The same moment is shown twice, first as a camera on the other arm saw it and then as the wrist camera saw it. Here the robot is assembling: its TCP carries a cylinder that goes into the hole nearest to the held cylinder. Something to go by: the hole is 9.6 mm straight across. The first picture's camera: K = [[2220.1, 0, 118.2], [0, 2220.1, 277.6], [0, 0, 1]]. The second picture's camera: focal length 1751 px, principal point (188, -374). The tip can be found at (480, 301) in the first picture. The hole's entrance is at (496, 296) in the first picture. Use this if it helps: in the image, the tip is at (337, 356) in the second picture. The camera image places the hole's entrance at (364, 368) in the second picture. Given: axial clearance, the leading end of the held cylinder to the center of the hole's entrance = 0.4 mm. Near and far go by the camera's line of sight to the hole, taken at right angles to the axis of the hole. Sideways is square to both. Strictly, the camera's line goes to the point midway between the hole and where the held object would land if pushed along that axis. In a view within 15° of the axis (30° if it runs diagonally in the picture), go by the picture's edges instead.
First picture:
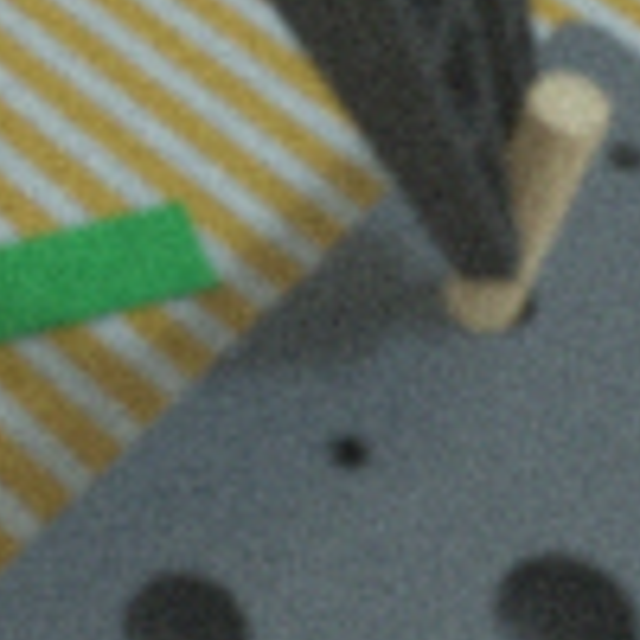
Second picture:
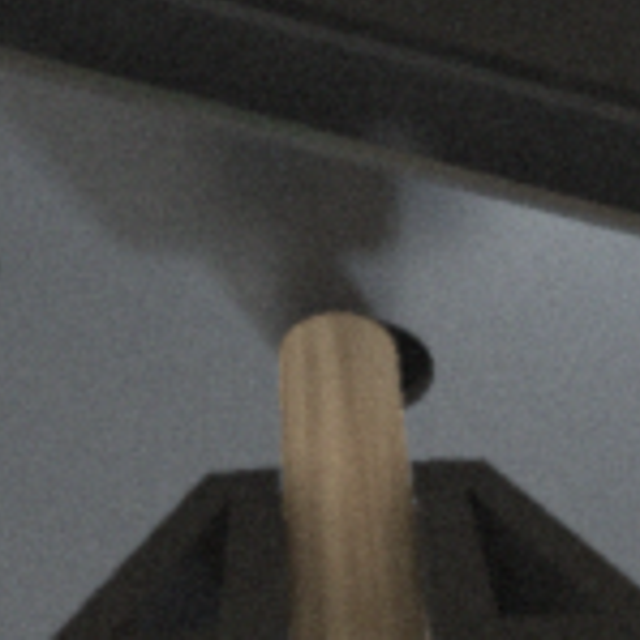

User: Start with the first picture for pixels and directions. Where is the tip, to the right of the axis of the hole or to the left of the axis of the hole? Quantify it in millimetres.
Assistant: 1.4 mm left
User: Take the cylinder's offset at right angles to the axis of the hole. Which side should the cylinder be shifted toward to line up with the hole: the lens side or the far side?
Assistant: the far side
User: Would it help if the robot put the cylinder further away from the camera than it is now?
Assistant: Yes
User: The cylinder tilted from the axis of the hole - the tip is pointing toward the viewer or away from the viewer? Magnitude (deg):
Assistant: 3° toward
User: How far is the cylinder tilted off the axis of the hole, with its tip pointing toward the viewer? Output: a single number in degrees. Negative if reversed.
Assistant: 3
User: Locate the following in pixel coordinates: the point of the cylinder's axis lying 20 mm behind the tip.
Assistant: (532, 189)
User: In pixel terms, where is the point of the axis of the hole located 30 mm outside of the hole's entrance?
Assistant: (579, 136)
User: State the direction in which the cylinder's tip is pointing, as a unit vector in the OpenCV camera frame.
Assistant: [-0.15, 0.61, 0.78]
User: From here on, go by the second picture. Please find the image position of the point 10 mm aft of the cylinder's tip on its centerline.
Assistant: (346, 481)
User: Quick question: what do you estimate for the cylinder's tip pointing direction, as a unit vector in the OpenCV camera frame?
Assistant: [0.02, -0.41, 0.91]
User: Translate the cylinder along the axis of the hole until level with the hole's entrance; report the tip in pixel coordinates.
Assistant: (337, 352)
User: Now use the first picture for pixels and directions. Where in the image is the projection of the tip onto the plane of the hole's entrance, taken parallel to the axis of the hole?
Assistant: (479, 303)
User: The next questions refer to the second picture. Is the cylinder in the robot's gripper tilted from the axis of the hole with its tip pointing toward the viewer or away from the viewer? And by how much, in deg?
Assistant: 1° away
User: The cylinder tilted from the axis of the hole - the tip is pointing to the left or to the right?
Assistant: left
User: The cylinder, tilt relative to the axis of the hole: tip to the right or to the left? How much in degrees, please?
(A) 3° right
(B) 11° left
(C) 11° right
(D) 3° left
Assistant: D
